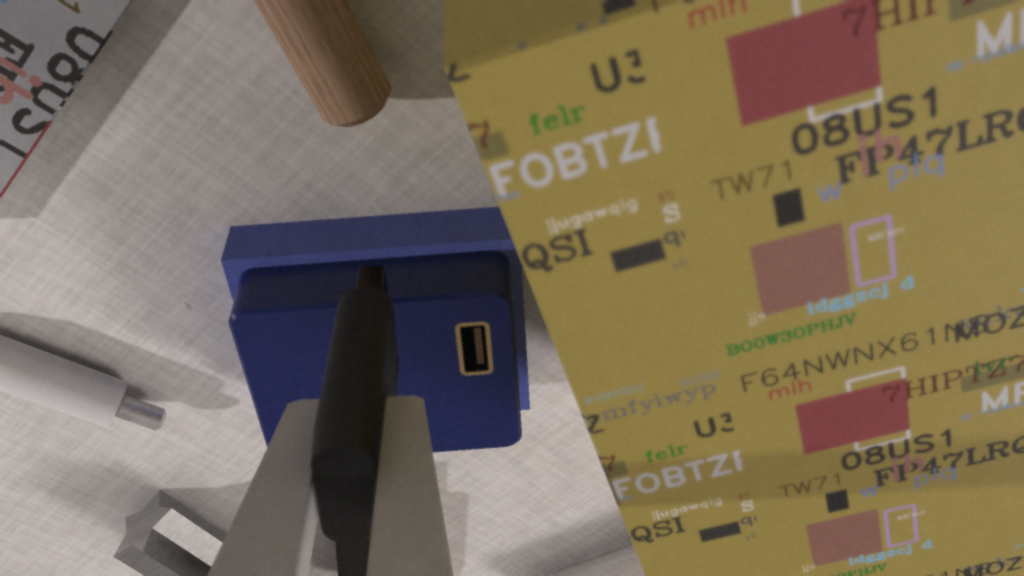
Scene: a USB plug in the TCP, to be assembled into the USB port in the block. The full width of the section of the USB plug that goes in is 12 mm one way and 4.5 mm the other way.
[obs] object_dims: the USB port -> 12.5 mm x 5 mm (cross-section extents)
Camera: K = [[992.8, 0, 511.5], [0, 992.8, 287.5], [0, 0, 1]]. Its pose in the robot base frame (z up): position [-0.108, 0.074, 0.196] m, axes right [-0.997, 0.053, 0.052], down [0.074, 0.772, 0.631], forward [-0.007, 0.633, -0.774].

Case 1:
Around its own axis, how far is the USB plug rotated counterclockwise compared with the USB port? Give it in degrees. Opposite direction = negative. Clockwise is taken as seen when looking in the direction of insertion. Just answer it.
-2
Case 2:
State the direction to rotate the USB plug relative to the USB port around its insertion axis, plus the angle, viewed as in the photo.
counterclockwise, 2°
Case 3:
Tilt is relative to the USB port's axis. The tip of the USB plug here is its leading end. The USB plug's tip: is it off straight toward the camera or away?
Away, by 6°.
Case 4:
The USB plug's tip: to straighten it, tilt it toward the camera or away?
Toward, by 6°.
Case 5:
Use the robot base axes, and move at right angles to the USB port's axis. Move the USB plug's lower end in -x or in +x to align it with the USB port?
-x
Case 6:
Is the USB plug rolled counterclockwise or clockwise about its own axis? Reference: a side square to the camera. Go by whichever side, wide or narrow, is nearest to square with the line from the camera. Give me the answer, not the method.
counterclockwise
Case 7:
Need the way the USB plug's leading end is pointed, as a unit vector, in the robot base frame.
[-0.01, 0.11, -0.99]
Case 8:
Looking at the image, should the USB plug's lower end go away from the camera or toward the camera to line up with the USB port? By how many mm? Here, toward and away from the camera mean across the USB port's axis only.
away, 23 mm
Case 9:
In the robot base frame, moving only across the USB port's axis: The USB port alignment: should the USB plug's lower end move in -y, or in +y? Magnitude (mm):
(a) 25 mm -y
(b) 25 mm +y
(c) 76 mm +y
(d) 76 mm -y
b
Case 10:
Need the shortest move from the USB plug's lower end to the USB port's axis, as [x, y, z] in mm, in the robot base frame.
[-15.6, 25.2, 0.0]
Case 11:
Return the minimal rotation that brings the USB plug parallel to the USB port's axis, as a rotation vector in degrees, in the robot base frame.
[-6, -1, 0]
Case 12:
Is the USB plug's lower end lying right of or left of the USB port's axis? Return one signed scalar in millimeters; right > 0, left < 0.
-19
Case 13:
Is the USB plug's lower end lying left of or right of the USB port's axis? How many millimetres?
left, 19 mm
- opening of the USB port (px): (474, 349)
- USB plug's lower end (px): (375, 294)
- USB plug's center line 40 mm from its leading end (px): (353, 451)
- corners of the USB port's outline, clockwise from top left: (459, 326), (484, 324), (489, 370), (464, 372)
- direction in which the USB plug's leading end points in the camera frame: [-0.04, -0.55, 0.84]
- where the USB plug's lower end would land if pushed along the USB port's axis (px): (378, 254)
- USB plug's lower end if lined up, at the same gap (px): (476, 389)
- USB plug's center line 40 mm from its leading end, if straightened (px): (360, 472)
